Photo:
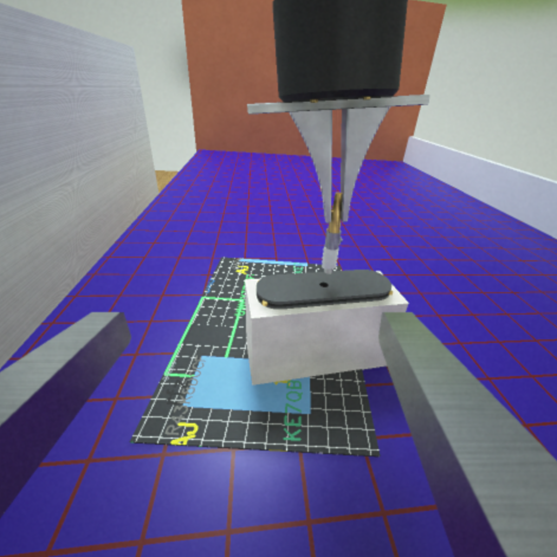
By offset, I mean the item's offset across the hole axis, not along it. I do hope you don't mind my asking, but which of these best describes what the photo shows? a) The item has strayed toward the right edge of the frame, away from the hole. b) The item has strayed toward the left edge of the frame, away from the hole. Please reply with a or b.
a
